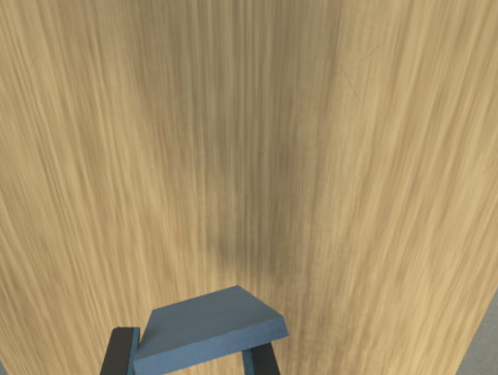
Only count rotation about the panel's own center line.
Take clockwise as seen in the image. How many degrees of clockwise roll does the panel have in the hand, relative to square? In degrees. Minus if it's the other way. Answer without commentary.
-17
